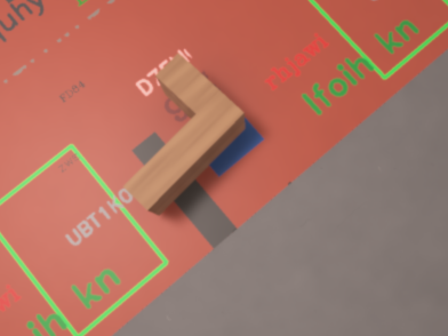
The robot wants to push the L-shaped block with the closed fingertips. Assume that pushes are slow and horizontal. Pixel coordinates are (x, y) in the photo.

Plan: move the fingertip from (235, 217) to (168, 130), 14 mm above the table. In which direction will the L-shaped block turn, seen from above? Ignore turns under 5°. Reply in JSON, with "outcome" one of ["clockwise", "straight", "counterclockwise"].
{"outcome": "clockwise"}

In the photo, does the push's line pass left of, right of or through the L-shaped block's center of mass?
Left of it

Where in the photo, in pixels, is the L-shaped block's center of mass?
(189, 136)

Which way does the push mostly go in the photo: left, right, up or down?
up
